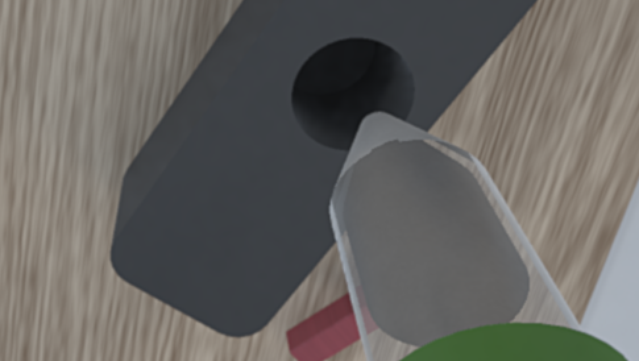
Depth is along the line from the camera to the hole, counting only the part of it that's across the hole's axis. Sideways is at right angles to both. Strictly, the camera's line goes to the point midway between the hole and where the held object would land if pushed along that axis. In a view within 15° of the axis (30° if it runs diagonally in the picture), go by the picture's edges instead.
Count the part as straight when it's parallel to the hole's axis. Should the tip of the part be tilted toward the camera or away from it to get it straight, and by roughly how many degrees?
Away from the camera, 7°

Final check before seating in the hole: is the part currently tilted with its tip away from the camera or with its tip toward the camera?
It is tilted with its tip 7° toward the camera.

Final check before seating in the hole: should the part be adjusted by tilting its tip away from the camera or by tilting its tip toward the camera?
It should be adjusted by tilting its tip 7° away from the camera.

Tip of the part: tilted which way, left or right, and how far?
5° to the right

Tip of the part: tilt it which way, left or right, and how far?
5° to the left

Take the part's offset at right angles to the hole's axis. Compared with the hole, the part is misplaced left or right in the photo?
Right

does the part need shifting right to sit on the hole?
no
